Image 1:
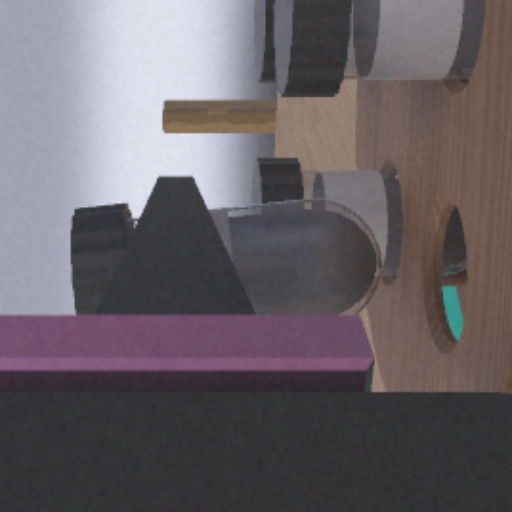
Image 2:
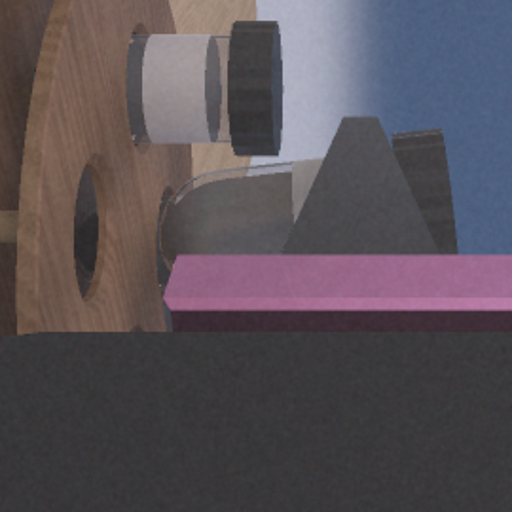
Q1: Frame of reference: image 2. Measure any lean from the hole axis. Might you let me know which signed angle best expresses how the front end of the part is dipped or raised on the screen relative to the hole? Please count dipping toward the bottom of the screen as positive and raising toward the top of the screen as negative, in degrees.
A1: +6°
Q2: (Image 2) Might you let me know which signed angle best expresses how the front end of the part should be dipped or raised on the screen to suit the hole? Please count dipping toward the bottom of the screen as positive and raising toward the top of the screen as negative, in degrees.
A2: -6°
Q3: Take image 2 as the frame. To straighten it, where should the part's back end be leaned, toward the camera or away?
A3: It should be leaned away from the camera.
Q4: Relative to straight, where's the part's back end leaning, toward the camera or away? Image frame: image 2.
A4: It's leaning toward the camera.
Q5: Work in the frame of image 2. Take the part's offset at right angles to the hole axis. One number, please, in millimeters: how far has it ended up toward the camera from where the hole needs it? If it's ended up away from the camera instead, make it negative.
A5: -2 mm
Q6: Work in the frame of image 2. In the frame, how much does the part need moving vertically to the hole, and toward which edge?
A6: 2 mm, toward the top edge
